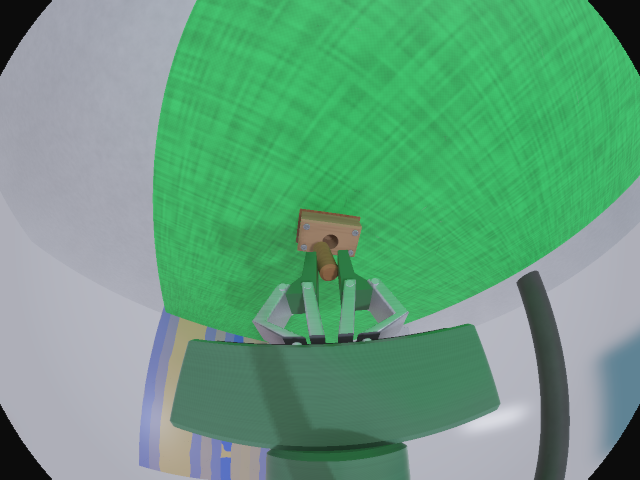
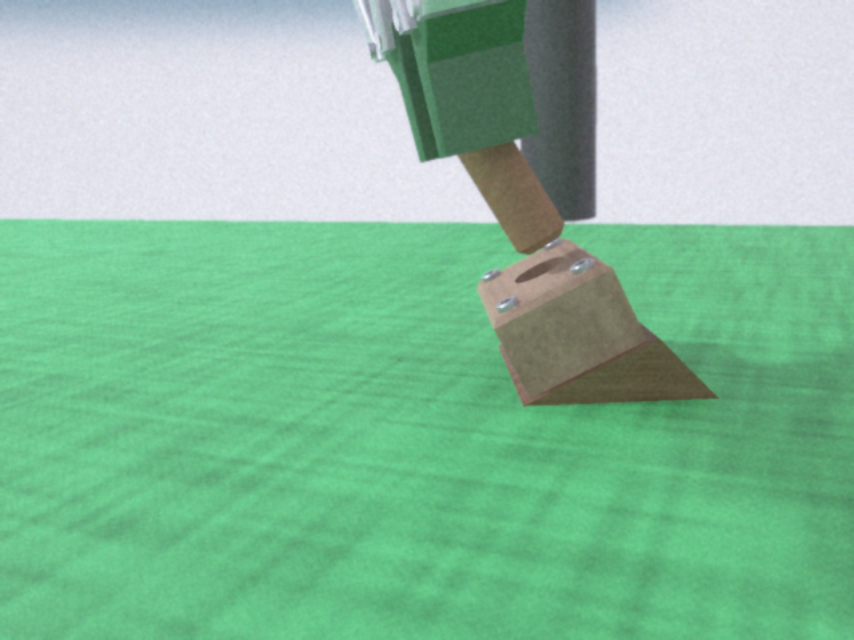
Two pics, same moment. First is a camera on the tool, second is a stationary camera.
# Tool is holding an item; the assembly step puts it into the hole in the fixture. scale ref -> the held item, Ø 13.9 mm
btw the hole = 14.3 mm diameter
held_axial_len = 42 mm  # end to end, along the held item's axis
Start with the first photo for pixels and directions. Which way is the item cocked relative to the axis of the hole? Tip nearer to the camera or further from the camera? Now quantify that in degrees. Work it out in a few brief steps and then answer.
Tip at [320, 248]
30 mm back along its center line: [326, 265]
If it were straight, that would be at [322, 267]
The difference has a component of 1.7 px nearer to the camera
At about 1.14 px/mm, that's 1.7 / 1.14 = 1.5 mm
Its tail end leans asin(1.5 / 30) = 3° that way, so its tip points further from the camera
Answer: 3° further
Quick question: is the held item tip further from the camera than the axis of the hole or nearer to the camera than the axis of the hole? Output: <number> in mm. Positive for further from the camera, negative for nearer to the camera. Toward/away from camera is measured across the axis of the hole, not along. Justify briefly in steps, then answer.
The first photo: tip at [320, 248], hole at [330, 241]
The second photo: tip at [544, 244], hole at [539, 269]
Let g be the gap along the axis, d the offset away from the first photo's camera, and s the offset to the right in the first photo
s ≈ -9.0 mm
In the first photo it looks 3.8 mm out along the axis: 0.46 g + 0.88 d + 0.04 s = 3.8
In the second photo it looks 5.0 mm out along the axis: 0.98 g + 0.07 d + 0.2 s = 5.0
Solving: g = 6.9 mm, d = 1.1 mm
Answer: 1.1
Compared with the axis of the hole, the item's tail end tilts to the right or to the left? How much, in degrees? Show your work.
Tip at [320, 248]
30 mm back along its center line: [326, 265]
If it were straight, that would be at [322, 267]
The difference has a component of 5.0 px to the right
At about 1.37 px/mm, that's 5.0 / 1.37 = 3.6 mm
Its tail end leans asin(3.6 / 30) = 7° that way, so its tip points to the left
Answer: 7° right
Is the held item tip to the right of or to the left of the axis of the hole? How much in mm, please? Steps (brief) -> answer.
Tip at [320, 248], hole at [330, 241]
Gap along the axis ≈ 6.9 mm
Pushed straight in, it lands at [320, 244]
Its miss has a component of 10.4 px to the left
Scale that way ≈ 1.15 px/mm
Offset = 10.4 / 1.15 = 9.0 mm
Answer: 9.0 mm left
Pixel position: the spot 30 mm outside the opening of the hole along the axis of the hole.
[333, 260]
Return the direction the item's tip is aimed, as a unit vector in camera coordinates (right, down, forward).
[-0.15, -0.39, 0.91]
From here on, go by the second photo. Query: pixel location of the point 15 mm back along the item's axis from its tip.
[513, 193]
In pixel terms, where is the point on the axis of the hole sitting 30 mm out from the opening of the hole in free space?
[487, 167]
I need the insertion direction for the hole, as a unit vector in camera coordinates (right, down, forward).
[0.47, 0.86, 0.20]
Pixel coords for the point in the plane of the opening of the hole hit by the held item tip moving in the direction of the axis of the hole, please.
[556, 268]
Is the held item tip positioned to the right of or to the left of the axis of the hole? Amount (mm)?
4.2 mm right
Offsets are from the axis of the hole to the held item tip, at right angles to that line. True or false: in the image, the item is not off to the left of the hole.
True
